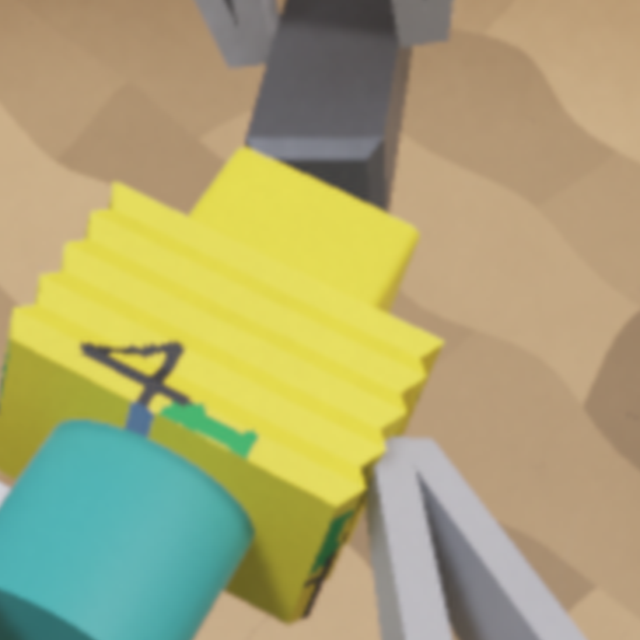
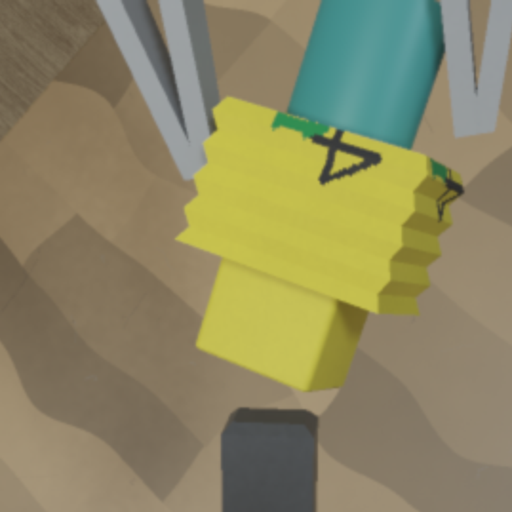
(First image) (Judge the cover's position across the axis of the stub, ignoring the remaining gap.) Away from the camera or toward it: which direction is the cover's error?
Away from the camera.

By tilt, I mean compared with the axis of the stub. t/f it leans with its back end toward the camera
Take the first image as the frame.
false

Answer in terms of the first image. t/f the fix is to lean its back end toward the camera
true

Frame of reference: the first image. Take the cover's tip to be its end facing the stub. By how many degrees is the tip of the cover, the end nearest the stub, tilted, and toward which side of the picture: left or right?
15° to the right

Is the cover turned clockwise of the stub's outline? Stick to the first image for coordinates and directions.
Yes.

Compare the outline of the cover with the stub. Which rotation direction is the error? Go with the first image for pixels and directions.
Clockwise

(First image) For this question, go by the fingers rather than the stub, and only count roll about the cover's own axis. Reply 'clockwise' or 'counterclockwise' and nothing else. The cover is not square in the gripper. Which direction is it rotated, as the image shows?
clockwise

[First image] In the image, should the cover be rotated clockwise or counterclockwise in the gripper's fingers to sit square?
counterclockwise
